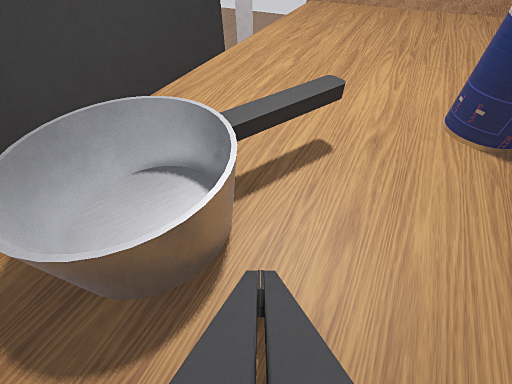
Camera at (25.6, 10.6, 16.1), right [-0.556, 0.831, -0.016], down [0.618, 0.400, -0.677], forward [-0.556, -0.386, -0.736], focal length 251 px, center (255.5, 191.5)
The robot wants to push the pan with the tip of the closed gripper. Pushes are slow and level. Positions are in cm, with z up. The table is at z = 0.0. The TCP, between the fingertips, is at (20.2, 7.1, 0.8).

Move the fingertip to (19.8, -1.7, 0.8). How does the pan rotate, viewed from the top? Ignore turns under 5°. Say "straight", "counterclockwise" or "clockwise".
straight

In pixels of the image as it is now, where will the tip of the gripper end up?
(168, 215)
